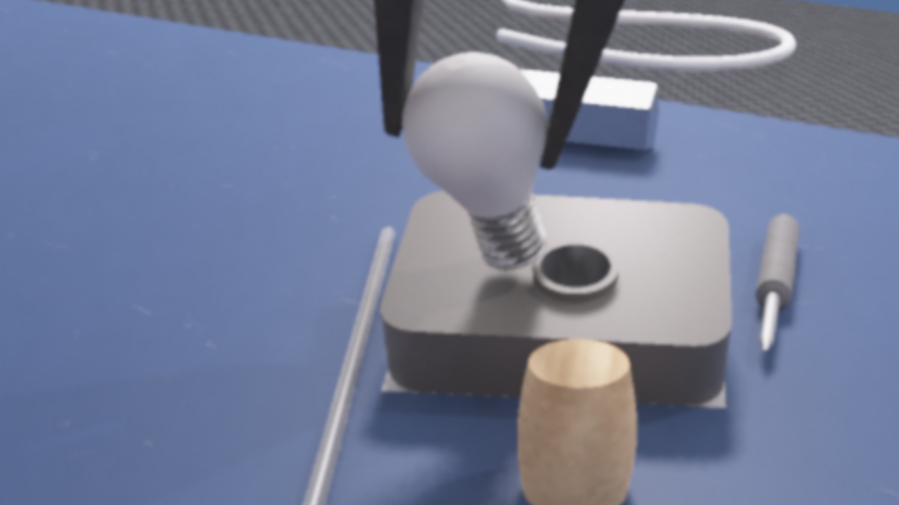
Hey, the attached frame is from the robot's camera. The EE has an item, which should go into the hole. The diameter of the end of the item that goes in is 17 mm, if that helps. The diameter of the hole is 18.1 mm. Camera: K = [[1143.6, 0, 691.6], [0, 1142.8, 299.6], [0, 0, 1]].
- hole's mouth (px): x=575, y=265
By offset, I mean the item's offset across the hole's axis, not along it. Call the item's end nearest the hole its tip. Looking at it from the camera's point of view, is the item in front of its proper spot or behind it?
behind
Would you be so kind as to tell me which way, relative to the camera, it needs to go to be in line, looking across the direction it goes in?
Toward the camera
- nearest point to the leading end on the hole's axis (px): x=575, y=256
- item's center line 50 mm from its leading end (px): x=460, y=76
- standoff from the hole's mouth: 2.9 mm
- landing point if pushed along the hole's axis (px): x=515, y=260
